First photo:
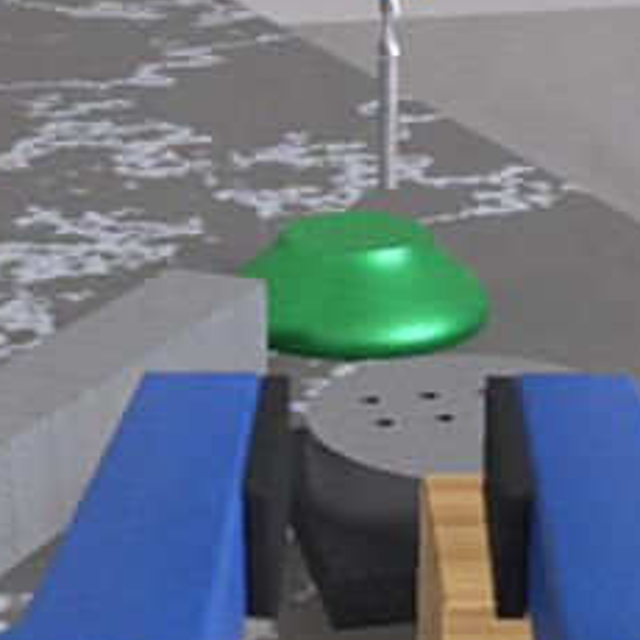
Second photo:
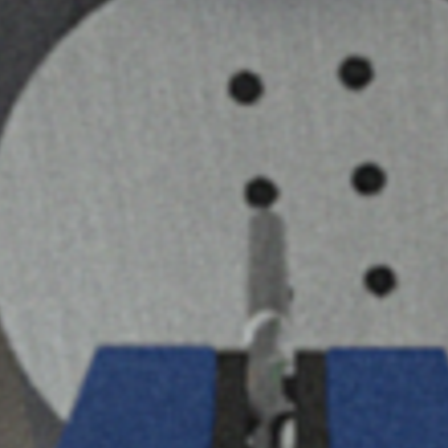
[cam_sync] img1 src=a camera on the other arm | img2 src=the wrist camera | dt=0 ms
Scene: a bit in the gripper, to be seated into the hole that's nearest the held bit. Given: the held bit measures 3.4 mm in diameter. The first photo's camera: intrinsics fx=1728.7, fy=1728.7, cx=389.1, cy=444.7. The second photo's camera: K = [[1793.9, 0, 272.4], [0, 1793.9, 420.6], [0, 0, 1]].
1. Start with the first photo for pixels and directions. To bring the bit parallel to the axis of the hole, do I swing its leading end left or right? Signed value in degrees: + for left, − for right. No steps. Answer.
0

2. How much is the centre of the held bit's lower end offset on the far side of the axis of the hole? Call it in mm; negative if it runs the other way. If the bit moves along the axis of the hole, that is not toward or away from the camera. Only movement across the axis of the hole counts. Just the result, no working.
2.7

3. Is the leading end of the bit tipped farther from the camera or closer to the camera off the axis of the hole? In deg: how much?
1° closer
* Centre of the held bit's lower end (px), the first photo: (387, 189)
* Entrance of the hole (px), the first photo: (383, 422)
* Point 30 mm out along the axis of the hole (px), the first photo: (384, 272)
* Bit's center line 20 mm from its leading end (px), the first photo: (388, 78)
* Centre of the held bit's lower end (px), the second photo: (266, 228)
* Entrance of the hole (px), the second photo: (245, 88)
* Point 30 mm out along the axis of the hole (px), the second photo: (239, 170)
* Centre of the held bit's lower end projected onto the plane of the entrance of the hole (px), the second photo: (271, 93)
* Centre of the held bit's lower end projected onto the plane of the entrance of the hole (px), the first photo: (385, 417)

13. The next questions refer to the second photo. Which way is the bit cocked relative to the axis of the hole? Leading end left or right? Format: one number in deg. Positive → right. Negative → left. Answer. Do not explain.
-1

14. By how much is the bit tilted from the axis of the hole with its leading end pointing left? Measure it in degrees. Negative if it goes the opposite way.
1
